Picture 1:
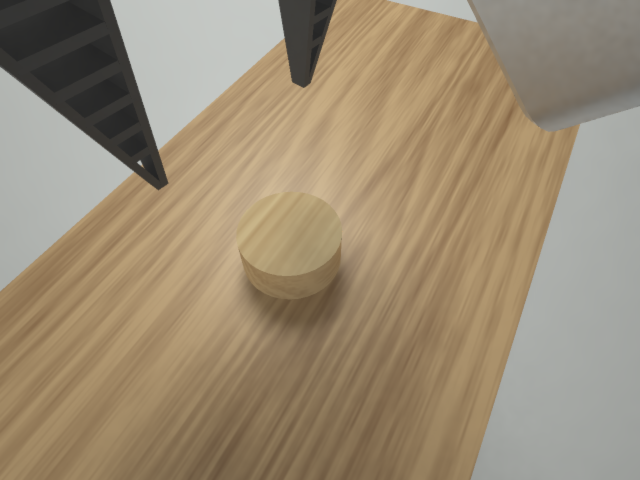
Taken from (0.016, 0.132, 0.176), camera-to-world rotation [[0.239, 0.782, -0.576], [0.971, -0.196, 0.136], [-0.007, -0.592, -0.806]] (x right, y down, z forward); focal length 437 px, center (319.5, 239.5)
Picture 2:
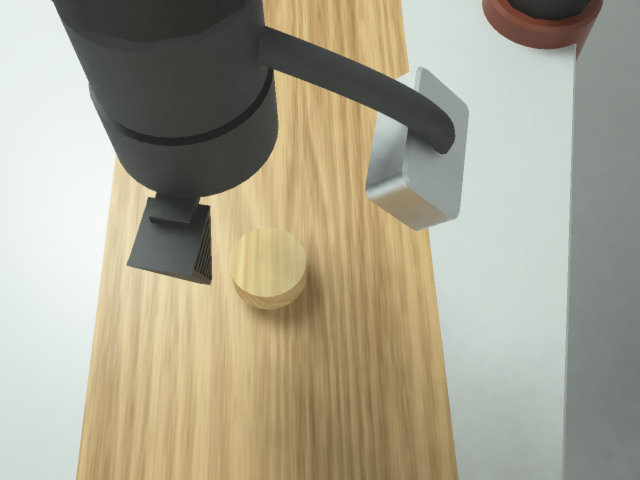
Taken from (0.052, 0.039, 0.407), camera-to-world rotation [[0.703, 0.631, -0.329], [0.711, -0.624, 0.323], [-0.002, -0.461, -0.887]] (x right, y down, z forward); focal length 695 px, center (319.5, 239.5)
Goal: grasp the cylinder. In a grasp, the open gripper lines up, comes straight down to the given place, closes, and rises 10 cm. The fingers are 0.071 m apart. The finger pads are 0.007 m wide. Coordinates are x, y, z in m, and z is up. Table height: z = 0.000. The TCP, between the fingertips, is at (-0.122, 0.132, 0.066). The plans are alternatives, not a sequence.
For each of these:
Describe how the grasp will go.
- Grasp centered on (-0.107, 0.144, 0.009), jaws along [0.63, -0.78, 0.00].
It's held firmly, and lifts cleanly.
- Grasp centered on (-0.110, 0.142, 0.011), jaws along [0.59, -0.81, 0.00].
It's held firmly, and lifts cleanly.
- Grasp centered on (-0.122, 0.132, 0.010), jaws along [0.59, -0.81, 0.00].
It slips out as the fingers close.
